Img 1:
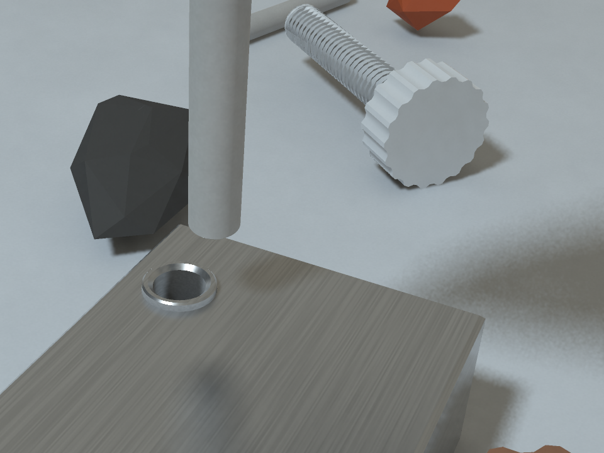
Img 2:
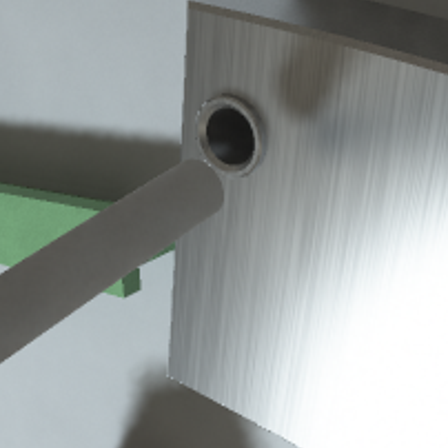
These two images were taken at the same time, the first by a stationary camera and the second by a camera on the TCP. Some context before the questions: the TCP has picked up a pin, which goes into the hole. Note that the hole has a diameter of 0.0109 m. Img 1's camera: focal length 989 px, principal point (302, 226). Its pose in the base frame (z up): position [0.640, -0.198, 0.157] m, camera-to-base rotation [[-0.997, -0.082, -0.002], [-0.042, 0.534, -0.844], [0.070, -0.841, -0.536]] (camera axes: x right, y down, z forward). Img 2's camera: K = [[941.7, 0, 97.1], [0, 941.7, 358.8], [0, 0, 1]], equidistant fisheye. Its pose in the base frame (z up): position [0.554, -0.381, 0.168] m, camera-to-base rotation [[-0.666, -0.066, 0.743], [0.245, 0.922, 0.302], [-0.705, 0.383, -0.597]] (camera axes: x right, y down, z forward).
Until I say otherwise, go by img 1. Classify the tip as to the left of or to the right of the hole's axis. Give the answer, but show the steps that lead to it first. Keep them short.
Tip at (214, 224), hole at (179, 281)
Gap along the axis ≈ 17.6 mm
Pushed straight in, it lands at (212, 298)
Its miss has a component of 33.1 px to the right
Scale that way ≈ 4.95 px/mm
Offset = 33.1 / 4.95 = 6.7 mm
Answer: Right
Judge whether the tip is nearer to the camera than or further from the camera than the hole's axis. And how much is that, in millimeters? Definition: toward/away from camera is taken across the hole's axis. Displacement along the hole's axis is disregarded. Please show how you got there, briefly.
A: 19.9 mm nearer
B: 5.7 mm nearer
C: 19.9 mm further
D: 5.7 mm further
Img 1: tip at (214, 224), hole at (179, 281)
Img 2: tip at (201, 185), hole at (226, 138)
Let g be the gap along the axis, d the offset away from img 1's camera, and s the offset to the right in img 1
s ≈ 6.7 mm
In img 1 it looks 10.8 mm out along the axis: 0.81 g + 0.59 d - 0.01 s = 10.8
In img 2 it looks 6.0 mm across the axis (down is positive): -1.0 d + 0.05 s = 6.0
Solving: g = 17.5 mm, d = -5.7 mm
Answer: B
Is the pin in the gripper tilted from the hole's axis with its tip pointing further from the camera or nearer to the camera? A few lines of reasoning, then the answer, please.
If it were straight, the pin would be seen about 57° from end-on
It's seen about 50° from end-on
Its tail end leans 57 - 50 = 7° nearer to the camera, so its tip points further from the camera
Answer: Further
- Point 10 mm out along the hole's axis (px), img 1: (179, 240)
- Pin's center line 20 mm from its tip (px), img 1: (216, 139)
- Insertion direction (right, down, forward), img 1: [-0.07, 0.84, 0.54]
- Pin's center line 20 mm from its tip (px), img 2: (122, 237)
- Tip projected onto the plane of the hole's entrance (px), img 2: (263, 160)
